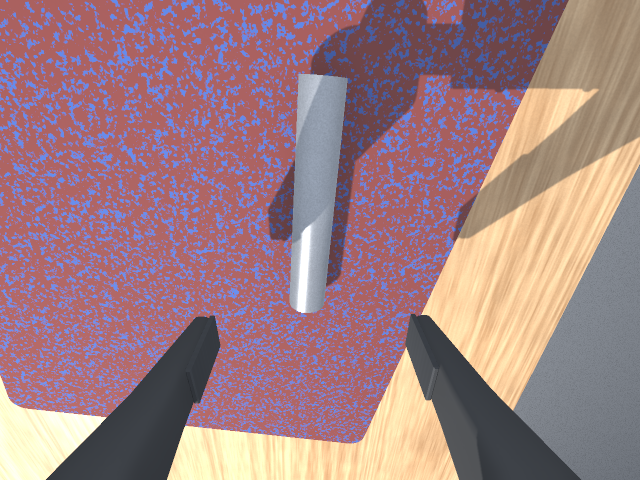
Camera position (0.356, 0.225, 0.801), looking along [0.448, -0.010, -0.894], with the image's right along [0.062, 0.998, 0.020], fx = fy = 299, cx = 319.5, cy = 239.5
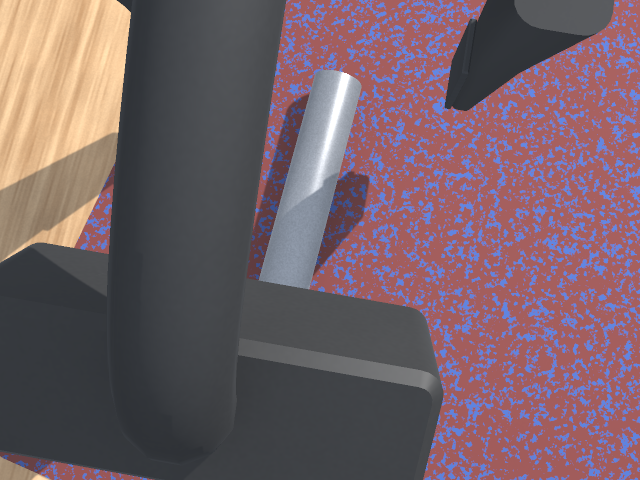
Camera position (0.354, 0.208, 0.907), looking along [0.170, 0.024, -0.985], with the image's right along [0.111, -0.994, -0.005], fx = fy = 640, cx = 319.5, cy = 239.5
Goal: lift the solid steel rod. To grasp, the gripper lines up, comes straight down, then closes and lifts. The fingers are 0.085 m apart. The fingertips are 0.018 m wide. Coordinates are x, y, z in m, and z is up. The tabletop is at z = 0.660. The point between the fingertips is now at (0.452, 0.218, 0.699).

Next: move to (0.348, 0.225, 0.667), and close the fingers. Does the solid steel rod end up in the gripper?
Yes.

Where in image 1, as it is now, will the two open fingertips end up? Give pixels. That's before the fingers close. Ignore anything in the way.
(202, 67) and (421, 70)

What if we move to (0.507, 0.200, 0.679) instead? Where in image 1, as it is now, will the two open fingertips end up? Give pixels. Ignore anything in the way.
(216, 379) and (361, 377)

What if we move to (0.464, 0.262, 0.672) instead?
(316, 307) and (471, 306)

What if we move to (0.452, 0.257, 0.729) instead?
(302, 386) and (539, 383)

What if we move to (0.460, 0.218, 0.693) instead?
(225, 335) and (403, 334)
